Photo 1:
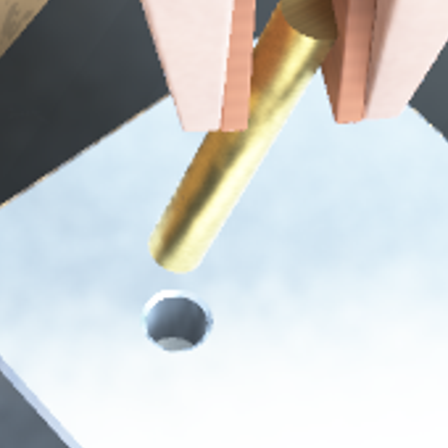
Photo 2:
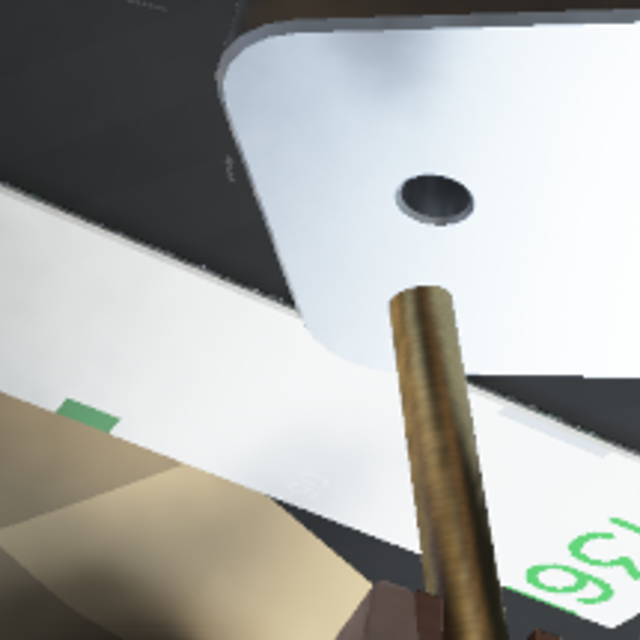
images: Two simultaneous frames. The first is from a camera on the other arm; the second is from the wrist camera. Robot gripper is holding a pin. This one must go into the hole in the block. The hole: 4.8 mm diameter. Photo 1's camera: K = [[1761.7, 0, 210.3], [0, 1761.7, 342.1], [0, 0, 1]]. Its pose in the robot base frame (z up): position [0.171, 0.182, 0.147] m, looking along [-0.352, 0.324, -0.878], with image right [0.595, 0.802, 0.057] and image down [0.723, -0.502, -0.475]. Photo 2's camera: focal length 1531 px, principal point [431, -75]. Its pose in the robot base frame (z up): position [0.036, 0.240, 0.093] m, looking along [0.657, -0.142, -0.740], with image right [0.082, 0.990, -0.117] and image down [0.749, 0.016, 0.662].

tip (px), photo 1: [175, 248]
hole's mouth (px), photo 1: [176, 320]
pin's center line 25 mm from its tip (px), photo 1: [300, 33]
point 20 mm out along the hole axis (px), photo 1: [188, 176]
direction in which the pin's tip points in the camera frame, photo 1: [-0.33, 0.49, 0.81]
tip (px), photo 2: [420, 301]
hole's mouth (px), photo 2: [434, 200]
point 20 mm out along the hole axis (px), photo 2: [395, 469]
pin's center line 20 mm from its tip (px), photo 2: [468, 626]
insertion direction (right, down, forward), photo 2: [0.12, -0.66, 0.74]
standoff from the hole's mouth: 9 mm
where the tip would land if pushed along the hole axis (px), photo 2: [436, 190]
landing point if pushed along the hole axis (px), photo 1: [170, 309]
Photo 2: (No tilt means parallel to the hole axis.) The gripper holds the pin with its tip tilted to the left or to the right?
The tip is tilted to the left.
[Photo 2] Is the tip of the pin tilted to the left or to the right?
The tip is tilted to the left.
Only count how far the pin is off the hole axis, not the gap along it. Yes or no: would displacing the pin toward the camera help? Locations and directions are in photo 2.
No
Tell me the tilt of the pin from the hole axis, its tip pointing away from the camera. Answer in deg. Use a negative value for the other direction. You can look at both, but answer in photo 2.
-5
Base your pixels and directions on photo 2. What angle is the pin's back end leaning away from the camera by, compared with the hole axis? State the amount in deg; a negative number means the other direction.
5
